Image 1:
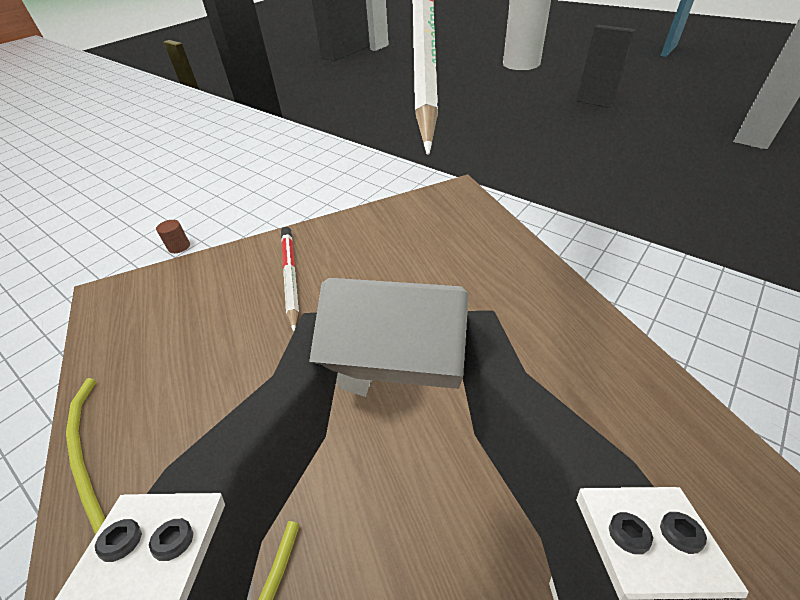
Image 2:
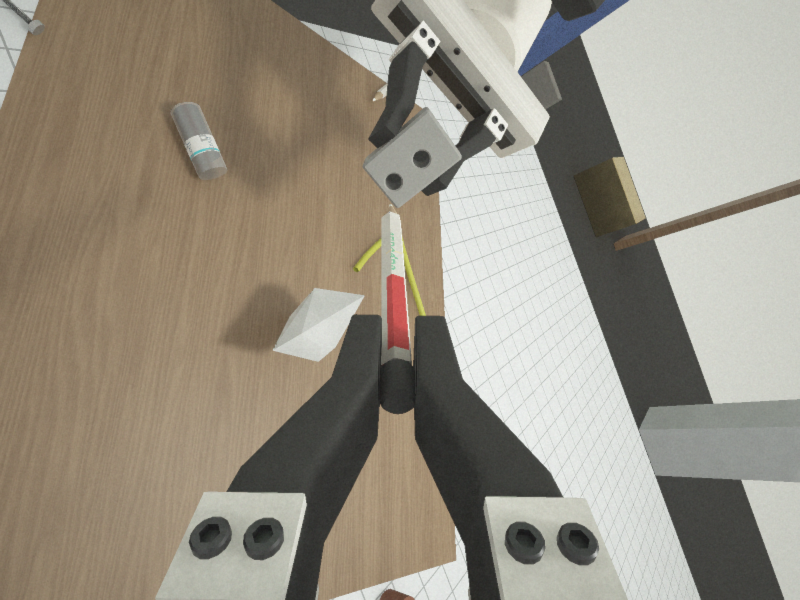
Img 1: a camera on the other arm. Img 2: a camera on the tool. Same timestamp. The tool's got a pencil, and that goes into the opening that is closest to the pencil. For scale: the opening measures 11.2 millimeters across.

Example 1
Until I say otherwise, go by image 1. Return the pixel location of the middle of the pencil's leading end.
(428, 153)

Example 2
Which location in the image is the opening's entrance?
(402, 318)

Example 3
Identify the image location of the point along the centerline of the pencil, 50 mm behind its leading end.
(424, 53)

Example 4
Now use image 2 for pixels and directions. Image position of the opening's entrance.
(393, 182)

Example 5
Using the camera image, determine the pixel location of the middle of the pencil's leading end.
(390, 204)

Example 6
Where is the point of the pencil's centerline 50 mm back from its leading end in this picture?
(392, 251)

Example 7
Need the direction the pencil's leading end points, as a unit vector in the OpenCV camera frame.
[-0.03, -0.59, 0.80]

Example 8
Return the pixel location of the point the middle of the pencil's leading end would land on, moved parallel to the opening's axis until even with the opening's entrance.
(393, 175)

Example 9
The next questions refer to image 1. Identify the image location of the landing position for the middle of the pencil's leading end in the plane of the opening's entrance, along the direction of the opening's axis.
(411, 317)

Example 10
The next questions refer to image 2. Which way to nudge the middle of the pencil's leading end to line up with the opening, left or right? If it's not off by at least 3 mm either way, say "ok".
ok

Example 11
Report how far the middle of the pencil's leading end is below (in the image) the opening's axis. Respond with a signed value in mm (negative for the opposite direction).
-4

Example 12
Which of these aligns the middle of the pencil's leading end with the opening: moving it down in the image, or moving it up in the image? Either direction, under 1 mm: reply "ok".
Down

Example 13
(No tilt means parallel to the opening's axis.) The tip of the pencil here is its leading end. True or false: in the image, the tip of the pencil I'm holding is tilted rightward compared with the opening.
False

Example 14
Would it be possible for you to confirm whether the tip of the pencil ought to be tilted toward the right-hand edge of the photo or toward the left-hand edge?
It ought to be tilted toward the right-hand edge.

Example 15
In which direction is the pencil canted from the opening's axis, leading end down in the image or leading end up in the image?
Up

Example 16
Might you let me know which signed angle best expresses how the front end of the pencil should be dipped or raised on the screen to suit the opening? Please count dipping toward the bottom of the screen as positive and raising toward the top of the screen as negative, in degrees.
+6.7°

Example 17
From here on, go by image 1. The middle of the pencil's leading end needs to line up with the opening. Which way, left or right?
Left

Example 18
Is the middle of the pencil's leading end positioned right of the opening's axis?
Yes

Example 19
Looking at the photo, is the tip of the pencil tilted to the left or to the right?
To the right.
